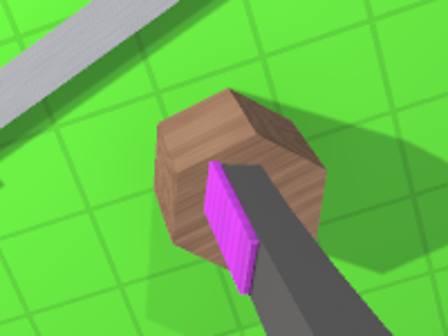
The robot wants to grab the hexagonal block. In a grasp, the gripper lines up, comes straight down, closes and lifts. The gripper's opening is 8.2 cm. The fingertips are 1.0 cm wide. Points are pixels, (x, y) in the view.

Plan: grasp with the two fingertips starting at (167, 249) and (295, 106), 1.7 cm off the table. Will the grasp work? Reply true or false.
true
